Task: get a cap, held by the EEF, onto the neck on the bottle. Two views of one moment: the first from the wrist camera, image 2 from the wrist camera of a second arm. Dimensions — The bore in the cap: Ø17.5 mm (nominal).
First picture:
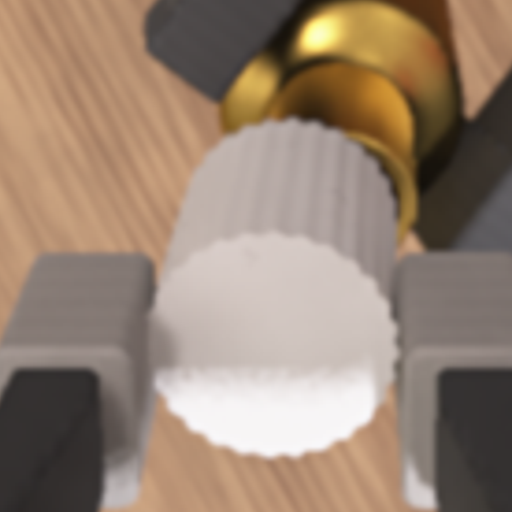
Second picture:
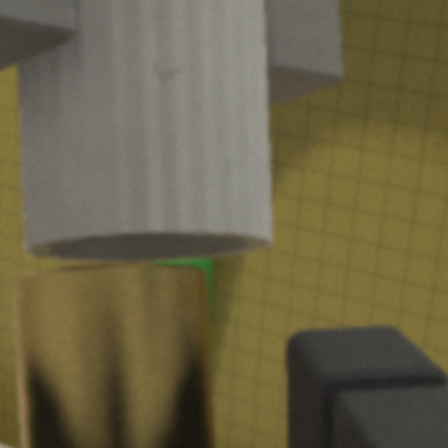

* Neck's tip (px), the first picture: x=336, y=205
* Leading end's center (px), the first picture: x=289, y=217
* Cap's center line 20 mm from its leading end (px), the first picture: x=273, y=332
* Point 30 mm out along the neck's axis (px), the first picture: x=326, y=395
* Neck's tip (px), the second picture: x=109, y=274
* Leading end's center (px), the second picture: x=149, y=248
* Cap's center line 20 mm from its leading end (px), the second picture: x=140, y=17
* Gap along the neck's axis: 2 mm
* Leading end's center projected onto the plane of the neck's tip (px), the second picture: x=150, y=276
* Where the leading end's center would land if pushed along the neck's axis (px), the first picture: x=291, y=205
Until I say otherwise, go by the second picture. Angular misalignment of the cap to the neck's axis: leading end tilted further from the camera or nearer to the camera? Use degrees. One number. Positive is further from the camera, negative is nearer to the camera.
1
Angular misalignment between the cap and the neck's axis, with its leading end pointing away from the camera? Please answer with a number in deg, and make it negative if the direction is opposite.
1
